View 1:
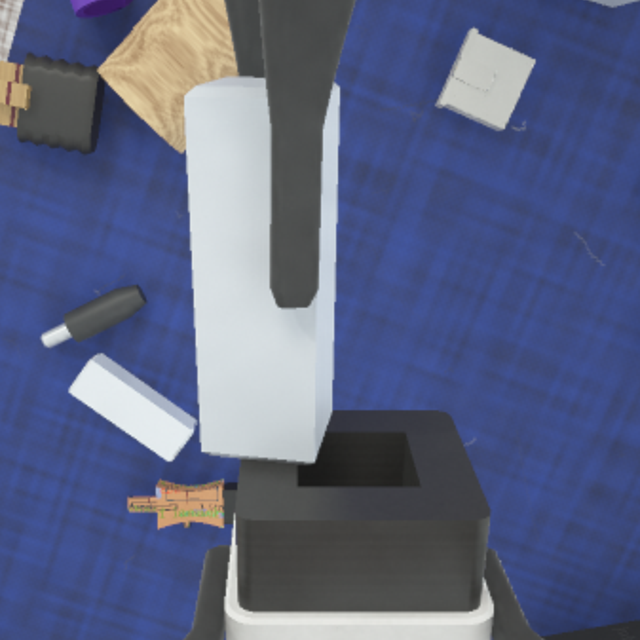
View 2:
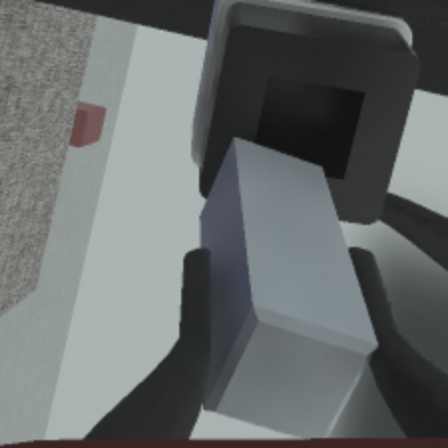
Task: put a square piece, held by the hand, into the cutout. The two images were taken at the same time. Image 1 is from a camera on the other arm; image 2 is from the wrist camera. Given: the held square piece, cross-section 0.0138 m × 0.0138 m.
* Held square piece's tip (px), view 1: (269, 437)
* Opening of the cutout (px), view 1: (354, 458)
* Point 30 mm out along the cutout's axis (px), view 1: (363, 210)
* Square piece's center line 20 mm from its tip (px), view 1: (268, 286)
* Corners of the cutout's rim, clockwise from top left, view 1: (296, 432), (405, 432), (421, 487), (297, 487)
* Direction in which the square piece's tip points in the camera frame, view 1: [0.00, 0.91, 0.41]
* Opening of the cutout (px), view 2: (306, 129)
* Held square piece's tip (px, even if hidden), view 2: (259, 188)
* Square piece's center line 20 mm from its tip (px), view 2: (271, 263)
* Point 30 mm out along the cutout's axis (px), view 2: (333, 236)
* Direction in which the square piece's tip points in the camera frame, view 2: [-0.02, -0.34, 0.94]
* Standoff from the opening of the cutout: 0.0003 m
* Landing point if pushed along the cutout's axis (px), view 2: (259, 187)
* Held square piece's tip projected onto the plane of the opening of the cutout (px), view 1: (269, 439)
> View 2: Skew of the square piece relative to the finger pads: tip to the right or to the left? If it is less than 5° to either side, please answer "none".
none
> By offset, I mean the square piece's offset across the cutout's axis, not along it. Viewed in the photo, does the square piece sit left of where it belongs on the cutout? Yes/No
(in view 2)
Yes
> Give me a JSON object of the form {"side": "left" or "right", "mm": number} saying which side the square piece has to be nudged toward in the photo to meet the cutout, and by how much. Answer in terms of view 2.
{"side": "right", "mm": 8.3}
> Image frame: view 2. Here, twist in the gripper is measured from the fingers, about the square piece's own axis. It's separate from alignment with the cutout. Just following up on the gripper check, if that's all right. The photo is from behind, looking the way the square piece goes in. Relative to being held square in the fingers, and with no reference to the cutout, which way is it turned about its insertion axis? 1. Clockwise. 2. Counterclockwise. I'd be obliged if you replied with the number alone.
1
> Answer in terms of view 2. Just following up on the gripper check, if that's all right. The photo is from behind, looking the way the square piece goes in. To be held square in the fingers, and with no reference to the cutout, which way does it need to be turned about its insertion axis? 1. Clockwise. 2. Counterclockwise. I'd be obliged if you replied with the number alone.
2
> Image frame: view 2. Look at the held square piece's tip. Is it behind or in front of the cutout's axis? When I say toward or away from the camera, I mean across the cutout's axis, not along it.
Behind
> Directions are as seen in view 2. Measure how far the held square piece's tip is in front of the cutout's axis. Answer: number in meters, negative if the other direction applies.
-0.0081
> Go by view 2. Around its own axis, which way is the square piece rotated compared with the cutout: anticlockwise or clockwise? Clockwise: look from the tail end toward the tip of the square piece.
Clockwise
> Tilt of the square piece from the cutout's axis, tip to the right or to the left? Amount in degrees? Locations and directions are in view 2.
1.4° left
